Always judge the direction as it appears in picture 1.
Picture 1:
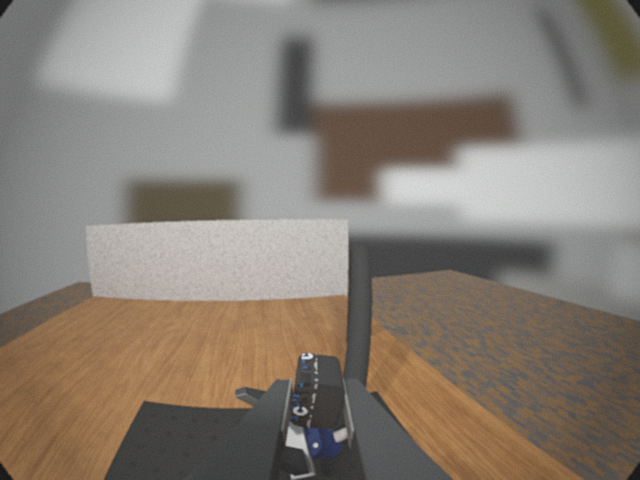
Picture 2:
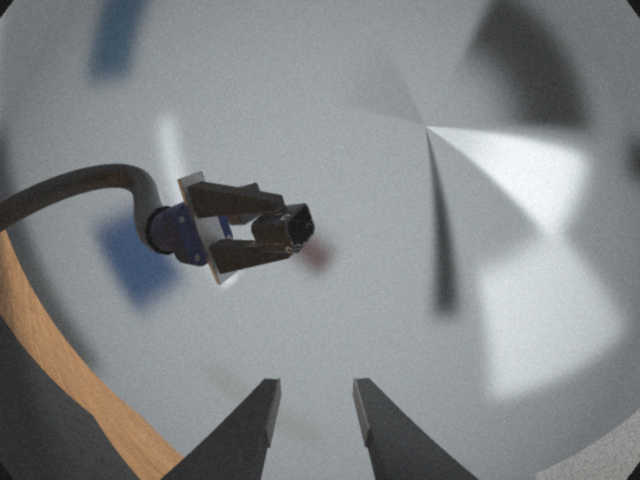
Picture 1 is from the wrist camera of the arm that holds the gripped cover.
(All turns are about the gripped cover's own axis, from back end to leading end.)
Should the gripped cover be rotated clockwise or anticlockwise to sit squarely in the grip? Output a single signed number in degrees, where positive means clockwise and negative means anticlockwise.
-7.9
